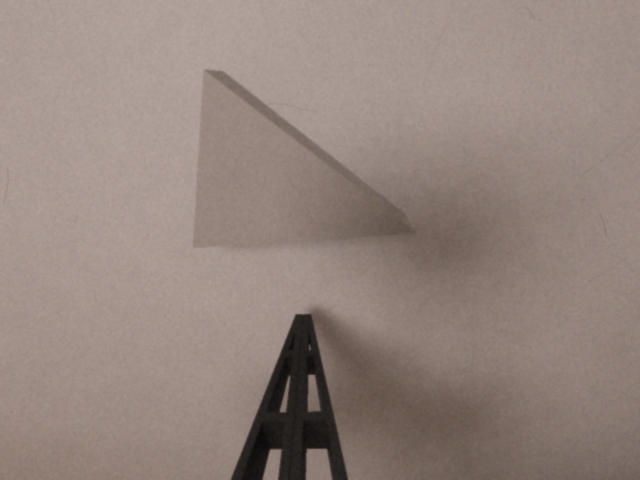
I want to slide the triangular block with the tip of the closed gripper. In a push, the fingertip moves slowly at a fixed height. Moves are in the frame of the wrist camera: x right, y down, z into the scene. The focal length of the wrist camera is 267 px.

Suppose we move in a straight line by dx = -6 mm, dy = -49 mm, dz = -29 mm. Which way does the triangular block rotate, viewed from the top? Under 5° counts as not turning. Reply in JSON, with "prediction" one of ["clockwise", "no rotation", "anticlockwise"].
{"prediction": "no rotation"}
